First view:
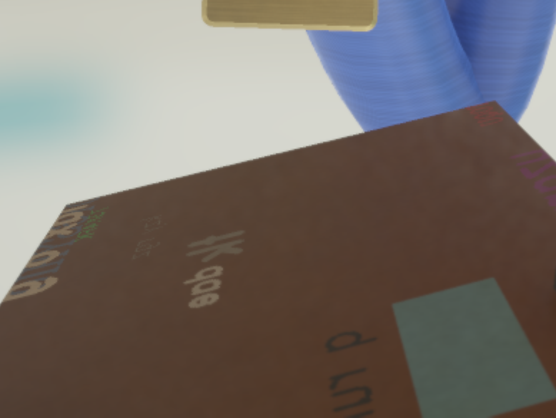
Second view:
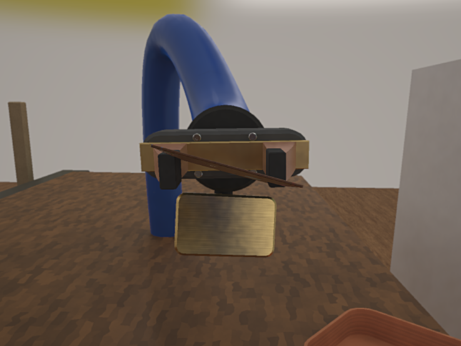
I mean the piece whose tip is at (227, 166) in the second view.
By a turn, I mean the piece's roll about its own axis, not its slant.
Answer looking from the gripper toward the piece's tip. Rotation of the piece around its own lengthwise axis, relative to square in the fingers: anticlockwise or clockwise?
anticlockwise
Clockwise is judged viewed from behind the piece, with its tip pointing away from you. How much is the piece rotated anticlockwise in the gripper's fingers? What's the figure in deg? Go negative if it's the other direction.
16
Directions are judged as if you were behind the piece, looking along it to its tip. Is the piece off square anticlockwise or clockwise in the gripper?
anticlockwise
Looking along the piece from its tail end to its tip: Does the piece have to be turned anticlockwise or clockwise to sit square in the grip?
clockwise
